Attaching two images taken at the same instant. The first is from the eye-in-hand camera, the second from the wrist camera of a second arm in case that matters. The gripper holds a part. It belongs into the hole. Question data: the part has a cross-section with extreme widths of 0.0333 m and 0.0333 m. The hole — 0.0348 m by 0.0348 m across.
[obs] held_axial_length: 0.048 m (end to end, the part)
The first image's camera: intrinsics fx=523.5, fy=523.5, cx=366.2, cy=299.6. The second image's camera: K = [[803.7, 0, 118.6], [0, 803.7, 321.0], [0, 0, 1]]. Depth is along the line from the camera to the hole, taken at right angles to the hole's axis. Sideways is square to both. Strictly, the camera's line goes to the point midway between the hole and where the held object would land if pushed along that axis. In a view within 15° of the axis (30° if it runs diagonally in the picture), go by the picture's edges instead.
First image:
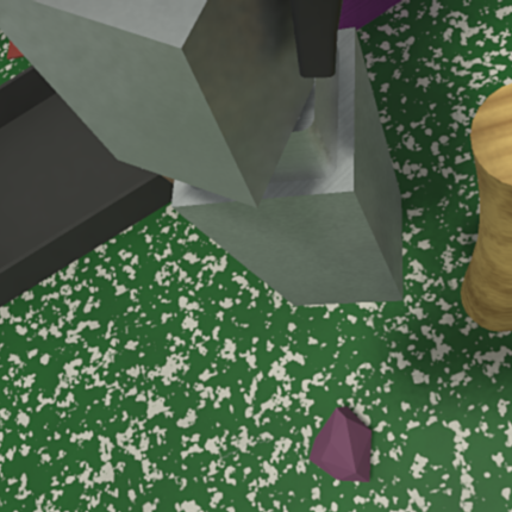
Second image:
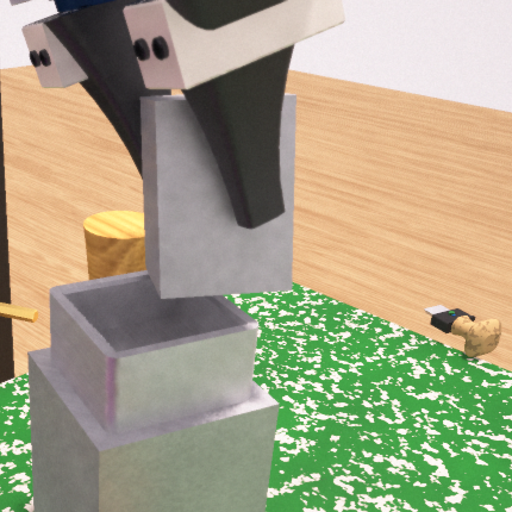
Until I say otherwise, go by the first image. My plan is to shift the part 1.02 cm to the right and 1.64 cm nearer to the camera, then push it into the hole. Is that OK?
Not yet. That move goes the wrong way. Tilt the part's rear end 8 degrees to the left and 7 degrees further from the camera, pivoting on its lower end. Twist it 20 degrees anticlockwise, as seen from its rear end. Move the part 1.02 cm to the right and 1.64 cm further from the camera. Then guide it straight in.

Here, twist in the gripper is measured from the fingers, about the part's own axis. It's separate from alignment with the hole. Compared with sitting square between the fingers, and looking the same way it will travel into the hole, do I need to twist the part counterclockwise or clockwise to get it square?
counterclockwise

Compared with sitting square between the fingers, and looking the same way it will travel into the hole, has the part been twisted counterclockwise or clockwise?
clockwise
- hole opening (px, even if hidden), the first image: (231, 62)
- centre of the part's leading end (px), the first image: (218, 120)
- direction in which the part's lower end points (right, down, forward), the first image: [0.00, 0.25, 0.97]
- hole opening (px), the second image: (150, 306)
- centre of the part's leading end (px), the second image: (213, 278)
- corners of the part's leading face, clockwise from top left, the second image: (145, 267), (259, 260), (291, 290), (160, 298)
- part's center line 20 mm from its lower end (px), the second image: (213, 204)
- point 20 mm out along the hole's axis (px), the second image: (153, 235)
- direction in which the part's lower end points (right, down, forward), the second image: [0.04, 0.95, 0.30]
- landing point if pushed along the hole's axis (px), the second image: (212, 293)
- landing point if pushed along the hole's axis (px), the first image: (227, 131)

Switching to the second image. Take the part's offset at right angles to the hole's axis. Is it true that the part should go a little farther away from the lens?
No
